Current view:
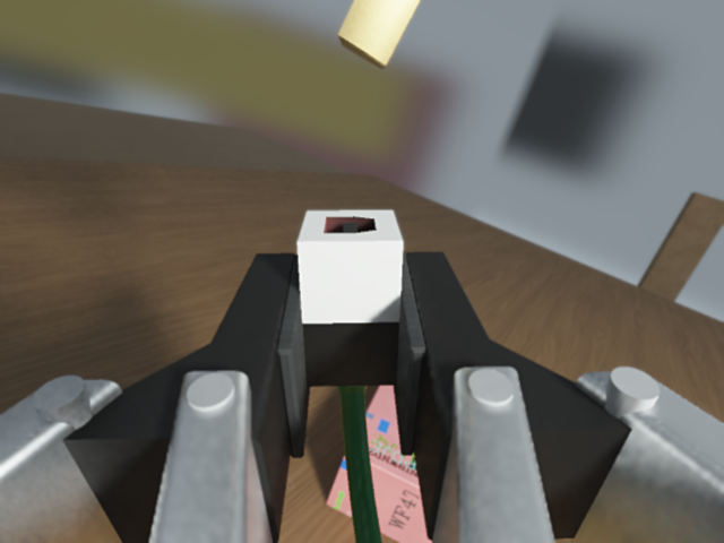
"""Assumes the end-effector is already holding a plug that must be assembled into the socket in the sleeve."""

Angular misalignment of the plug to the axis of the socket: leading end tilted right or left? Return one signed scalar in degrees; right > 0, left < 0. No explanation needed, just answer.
-29.0
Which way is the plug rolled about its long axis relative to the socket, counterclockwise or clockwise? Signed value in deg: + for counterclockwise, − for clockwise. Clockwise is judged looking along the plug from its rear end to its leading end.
-3.1
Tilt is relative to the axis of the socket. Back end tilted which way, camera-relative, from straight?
Away from the camera.
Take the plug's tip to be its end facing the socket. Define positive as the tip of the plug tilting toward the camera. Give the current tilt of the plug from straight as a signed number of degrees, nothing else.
3.1
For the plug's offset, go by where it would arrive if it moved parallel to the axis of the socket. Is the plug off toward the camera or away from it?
away
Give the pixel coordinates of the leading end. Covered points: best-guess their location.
[361, 54]
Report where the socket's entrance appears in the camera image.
[350, 224]
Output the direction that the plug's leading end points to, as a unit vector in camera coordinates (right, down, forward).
[-0.49, 0.82, 0.31]
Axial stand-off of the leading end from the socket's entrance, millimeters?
23.7 mm
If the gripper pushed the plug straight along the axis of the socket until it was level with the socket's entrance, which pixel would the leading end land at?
[361, 216]
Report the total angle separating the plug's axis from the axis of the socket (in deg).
29.2°
